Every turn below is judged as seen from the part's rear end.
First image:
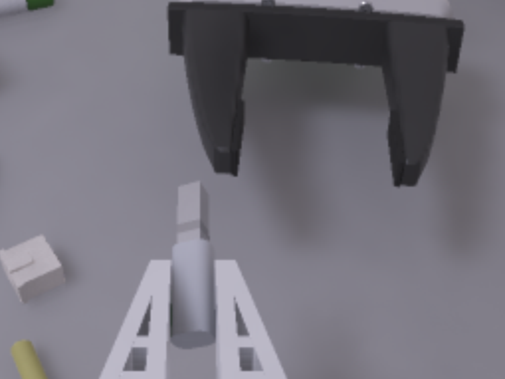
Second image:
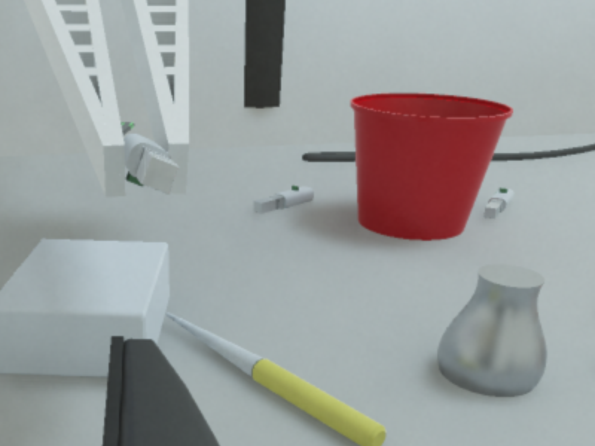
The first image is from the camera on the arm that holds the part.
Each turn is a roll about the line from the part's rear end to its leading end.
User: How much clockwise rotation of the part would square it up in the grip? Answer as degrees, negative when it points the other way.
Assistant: +23
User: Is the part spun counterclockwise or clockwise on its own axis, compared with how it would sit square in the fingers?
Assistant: Counterclockwise
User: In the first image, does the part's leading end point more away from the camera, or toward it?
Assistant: Away
